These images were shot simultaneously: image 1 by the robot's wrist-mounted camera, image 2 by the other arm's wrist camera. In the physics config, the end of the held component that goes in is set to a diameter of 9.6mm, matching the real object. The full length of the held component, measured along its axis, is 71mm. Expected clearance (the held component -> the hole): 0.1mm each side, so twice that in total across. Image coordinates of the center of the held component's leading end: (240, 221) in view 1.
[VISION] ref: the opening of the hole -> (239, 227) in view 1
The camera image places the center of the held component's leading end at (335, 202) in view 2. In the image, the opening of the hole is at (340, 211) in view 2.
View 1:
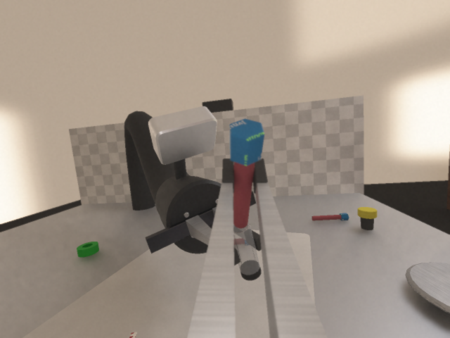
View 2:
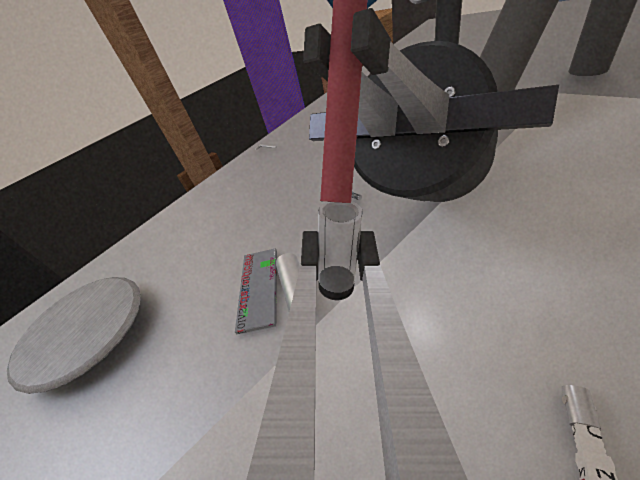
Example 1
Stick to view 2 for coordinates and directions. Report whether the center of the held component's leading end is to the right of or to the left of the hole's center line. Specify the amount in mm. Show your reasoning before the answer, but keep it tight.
Tip at (335, 202), hole at (340, 211)
Gap along the axis ≈ 3.2 mm
Pushed straight in, it lands at (335, 210)
Its miss has a component of 5.2 px left
Scale that way ≈ 3.15 px/mm
Offset = 5.2 / 3.15 = 1.7 mm
Answer: 1.7 mm left

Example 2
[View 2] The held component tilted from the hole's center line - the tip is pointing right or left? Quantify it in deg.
1° left

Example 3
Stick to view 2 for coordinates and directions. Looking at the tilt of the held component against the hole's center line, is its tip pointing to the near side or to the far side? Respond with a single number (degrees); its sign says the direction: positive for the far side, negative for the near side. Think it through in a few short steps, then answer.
If it were straight, the held component would be seen about 57° from end-on
It's seen about 91° from end-on
Its back end leans 91 - 57 = 34° to the far side, so its tip points to the near side
Answer: -34
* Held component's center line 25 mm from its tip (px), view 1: (242, 198)
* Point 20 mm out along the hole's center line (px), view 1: (232, 199)
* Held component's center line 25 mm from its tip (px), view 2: (341, 117)
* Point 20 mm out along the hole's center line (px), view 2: (343, 149)
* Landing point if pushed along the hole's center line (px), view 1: (241, 226)
